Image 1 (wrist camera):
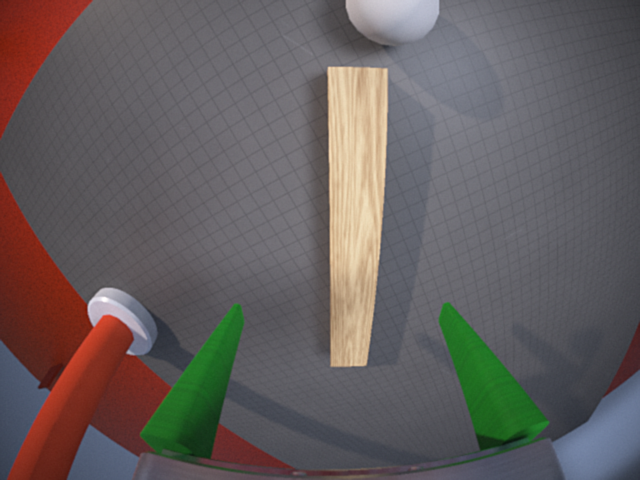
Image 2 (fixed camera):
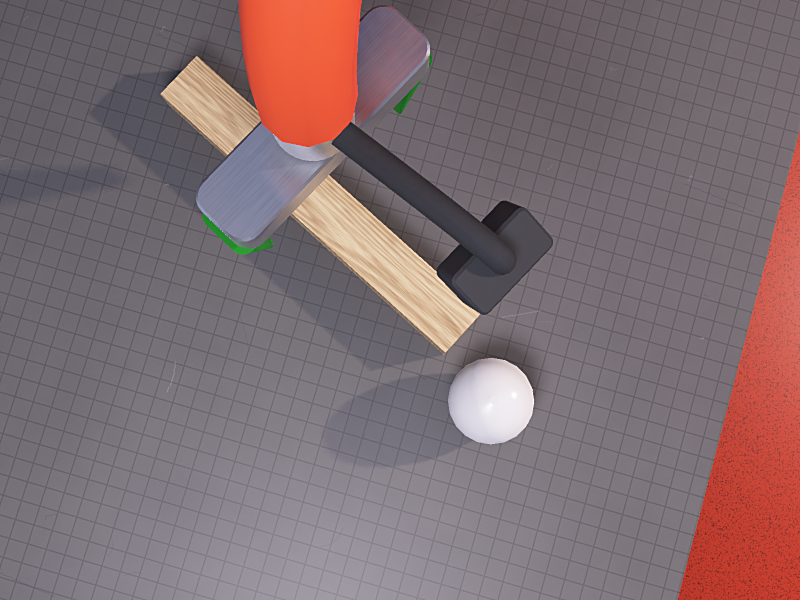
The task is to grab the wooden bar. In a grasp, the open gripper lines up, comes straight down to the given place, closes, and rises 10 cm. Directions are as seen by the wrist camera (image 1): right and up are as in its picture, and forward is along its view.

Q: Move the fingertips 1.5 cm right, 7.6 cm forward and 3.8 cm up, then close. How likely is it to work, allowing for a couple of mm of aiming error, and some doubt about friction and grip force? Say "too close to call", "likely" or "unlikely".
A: likely

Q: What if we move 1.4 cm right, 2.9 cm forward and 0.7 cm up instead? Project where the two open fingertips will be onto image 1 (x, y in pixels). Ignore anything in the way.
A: (276, 291) and (443, 289)

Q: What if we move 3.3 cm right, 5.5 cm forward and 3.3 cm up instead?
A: (308, 247) and (452, 247)
